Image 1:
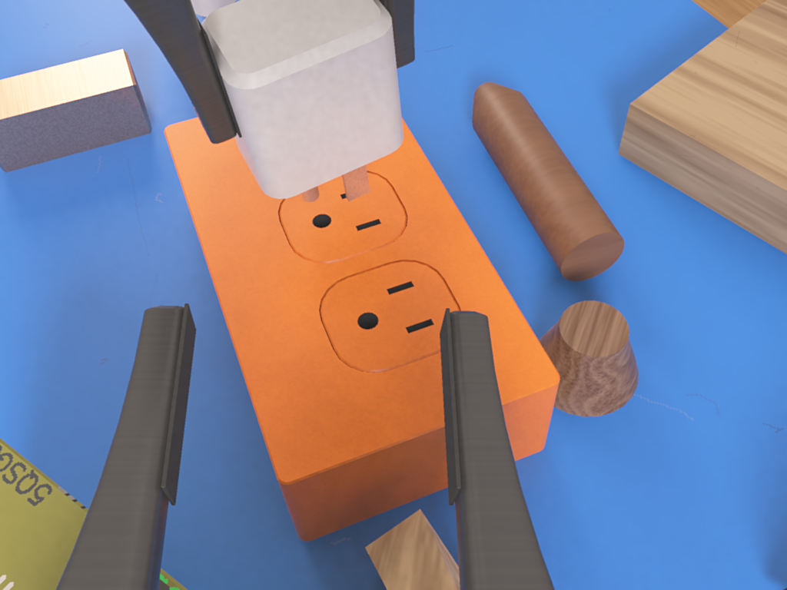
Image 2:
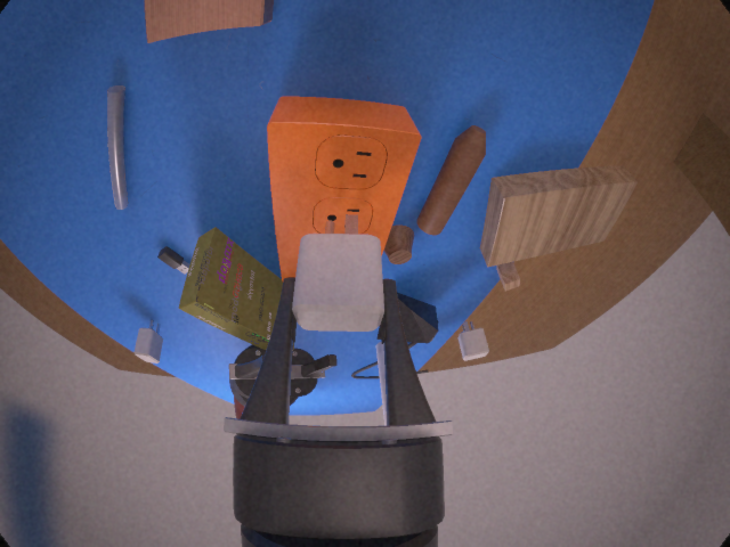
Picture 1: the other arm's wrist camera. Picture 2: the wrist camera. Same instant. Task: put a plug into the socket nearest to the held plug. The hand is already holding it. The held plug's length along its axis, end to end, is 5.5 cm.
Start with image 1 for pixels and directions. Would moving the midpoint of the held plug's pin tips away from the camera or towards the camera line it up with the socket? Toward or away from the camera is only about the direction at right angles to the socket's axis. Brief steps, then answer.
Image 1: tip at [330, 187], socket at [342, 214]
Image 2: tip at [341, 223], socket at [342, 218]
Let g be the gap along the axis, d the offset away from image 1's camera, and s the offset to the right in image 1
s ≈ -2.1 mm
In image 1 it looks 7.4 mm out along the axis: 0.69 g + 0.73 d = 7.4
In image 2 it looks 2.4 mm out along the axis: 0.7 g - 0.66 d + 0.26 s = 2.4
Solving: g = 7.3 mm, d = 3.3 mm
So: Towards
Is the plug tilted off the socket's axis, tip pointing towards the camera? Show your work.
If it were straight, the plug would be seen about 45° from end-on
It's seen about 41° from end-on
Its rear end leans 45 - 41 = 4° towards the camera, so its tip points away from the camera
So: No
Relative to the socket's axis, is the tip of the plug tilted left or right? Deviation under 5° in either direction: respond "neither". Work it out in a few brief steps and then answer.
Tip at [330, 187]
50 mm back along its center line: [296, 35]
If it were straight, that would be at [306, 22]
The difference has a component of 11.9 px left
At about 4.67 px/mm, that's 11.9 / 4.67 = 2.5 mm
Its rear end leans asin(2.5 / 50) = 3° that way, so its tip points right
So: neither
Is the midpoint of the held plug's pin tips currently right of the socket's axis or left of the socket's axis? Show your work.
Tip at [330, 187], socket at [342, 214]
Gap along the axis ≈ 7.4 mm
Pushed straight in, it lands at [333, 206]
Its miss has a component of 7.7 px left
Scale that way ≈ 3.7 px/mm
Offset = 7.7 / 3.7 = 2.1 mm
So: Left
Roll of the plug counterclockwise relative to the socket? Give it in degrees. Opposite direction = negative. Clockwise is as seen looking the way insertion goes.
6
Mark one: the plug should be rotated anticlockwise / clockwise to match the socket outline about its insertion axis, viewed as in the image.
clockwise
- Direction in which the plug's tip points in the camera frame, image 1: [0.08, 0.54, 0.84]
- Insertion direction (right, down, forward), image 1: [0.04, 0.61, 0.79]
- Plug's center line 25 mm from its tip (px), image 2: [340, 263]
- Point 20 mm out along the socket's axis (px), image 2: [344, 246]
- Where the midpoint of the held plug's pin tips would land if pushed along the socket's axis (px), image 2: [340, 213]
